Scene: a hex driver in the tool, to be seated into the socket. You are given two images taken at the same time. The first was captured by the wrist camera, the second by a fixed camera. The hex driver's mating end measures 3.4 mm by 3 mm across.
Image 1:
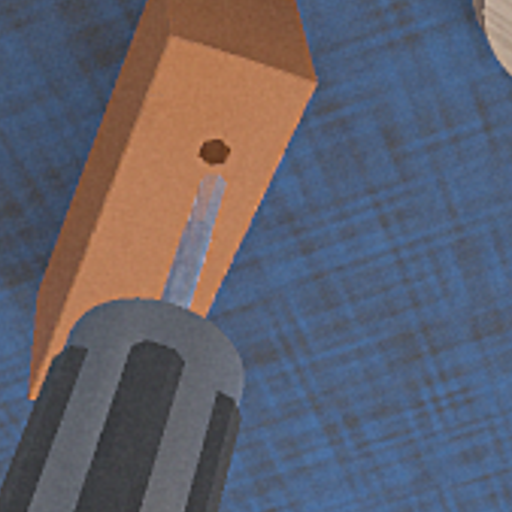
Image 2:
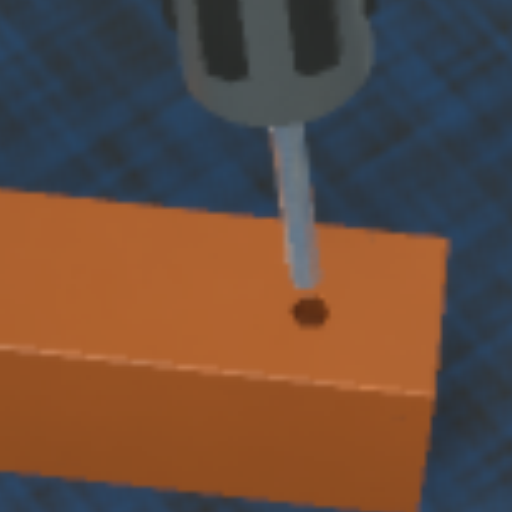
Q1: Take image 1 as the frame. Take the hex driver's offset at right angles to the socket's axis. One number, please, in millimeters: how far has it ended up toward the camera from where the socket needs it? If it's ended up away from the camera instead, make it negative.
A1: -1 mm
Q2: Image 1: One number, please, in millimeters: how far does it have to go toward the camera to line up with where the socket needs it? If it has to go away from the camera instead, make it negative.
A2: +1 mm
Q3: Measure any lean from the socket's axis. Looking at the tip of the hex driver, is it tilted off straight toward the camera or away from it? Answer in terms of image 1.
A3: Toward
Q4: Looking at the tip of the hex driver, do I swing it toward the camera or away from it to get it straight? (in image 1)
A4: Away
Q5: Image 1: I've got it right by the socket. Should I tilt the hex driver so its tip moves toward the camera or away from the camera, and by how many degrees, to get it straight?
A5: Tip away from the camera, 3.7°
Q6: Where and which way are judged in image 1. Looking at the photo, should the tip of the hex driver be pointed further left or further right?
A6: It should be pointed further left.
